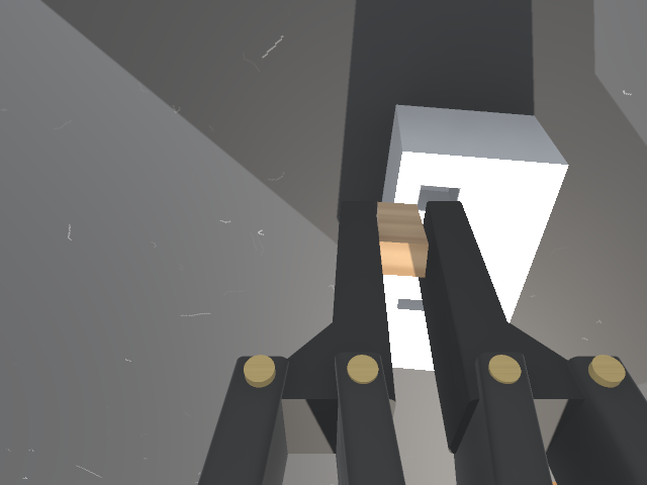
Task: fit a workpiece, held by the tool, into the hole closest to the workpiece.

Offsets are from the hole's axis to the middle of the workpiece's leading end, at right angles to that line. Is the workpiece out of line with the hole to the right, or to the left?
left

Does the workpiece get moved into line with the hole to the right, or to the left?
right

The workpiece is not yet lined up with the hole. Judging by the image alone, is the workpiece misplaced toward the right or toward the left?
Toward the left

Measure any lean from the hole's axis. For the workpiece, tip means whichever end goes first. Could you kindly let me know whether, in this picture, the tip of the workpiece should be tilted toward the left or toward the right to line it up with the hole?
The tip should be tilted toward the right.

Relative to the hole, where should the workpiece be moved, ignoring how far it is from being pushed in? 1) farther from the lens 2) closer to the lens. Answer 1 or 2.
1

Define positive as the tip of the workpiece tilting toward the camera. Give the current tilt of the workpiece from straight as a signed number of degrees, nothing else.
-15

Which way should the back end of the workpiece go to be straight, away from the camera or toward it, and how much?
Away from the camera, 15 degrees.

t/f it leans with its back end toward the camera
true
